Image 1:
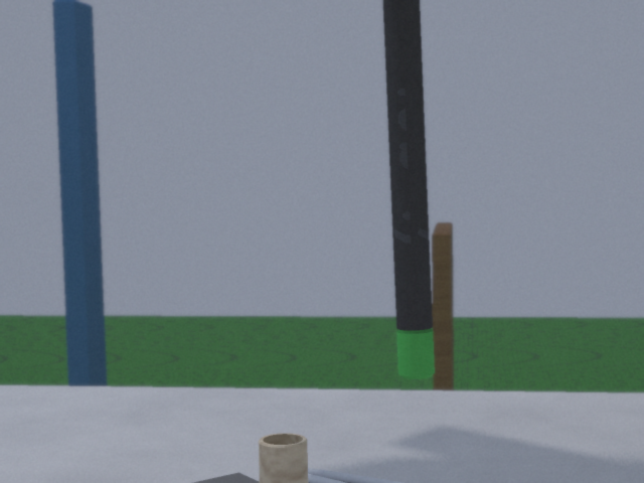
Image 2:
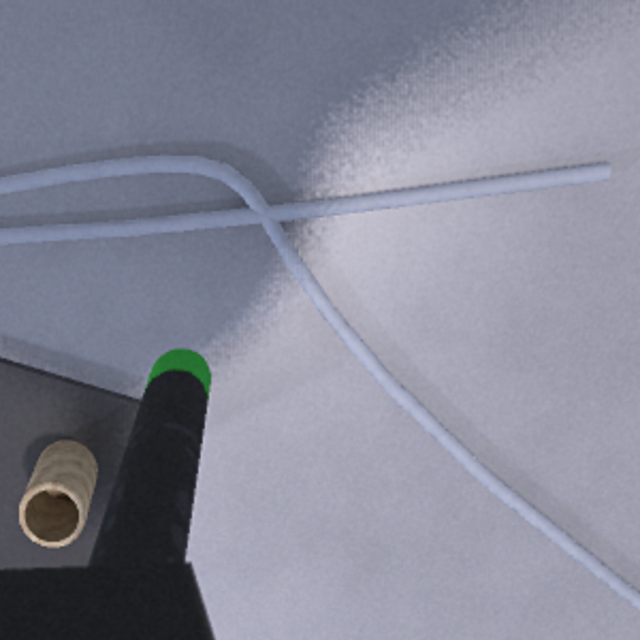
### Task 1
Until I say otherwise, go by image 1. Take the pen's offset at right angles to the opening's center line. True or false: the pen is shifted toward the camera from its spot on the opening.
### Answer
False
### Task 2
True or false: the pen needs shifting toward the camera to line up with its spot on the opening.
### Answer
True
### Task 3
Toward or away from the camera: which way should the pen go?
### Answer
Toward the camera
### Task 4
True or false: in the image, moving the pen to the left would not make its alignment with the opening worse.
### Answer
True
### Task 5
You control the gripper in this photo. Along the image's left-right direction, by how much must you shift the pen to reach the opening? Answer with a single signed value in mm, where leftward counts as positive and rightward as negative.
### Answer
+39.0 mm
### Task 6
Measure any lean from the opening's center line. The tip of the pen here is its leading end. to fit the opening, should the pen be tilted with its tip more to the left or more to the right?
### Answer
left
